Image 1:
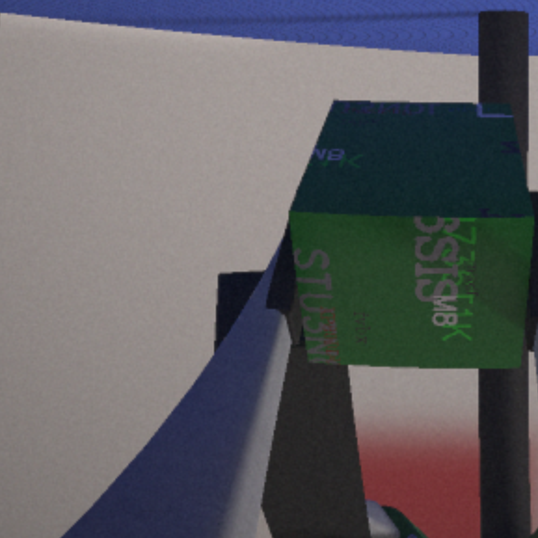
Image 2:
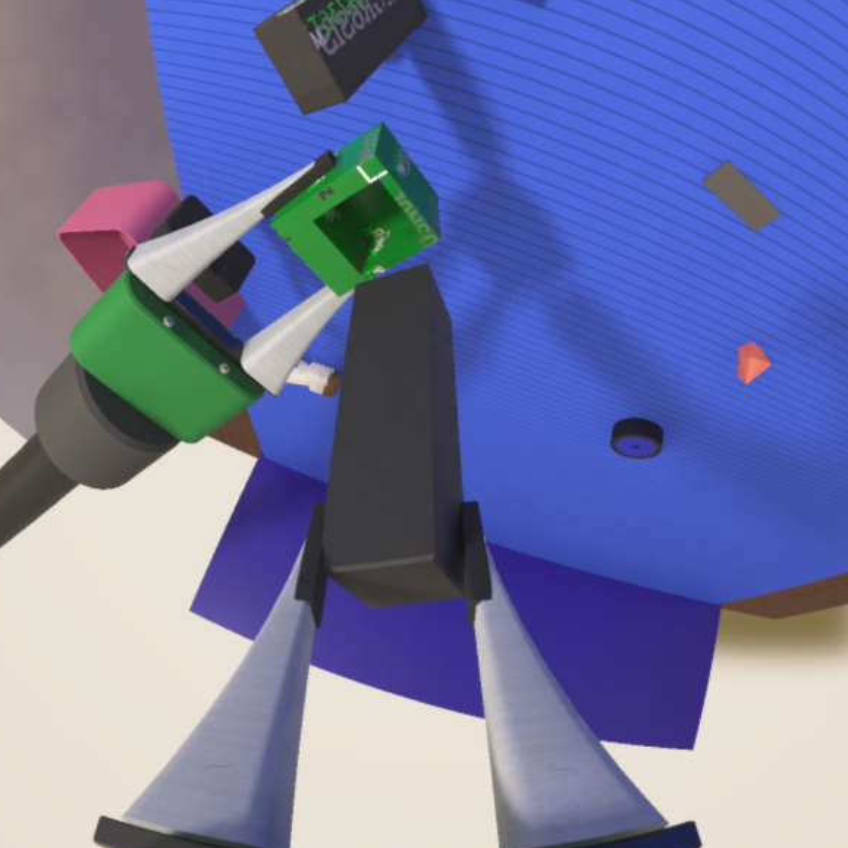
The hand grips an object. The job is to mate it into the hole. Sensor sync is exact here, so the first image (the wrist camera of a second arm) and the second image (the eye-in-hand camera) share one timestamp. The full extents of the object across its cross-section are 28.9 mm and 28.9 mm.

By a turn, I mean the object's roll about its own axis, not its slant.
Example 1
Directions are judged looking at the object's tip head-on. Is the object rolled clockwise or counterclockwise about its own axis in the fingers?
Clockwise
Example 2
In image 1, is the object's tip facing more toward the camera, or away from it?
Toward
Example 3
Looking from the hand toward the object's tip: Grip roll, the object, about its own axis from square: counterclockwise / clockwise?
Counterclockwise
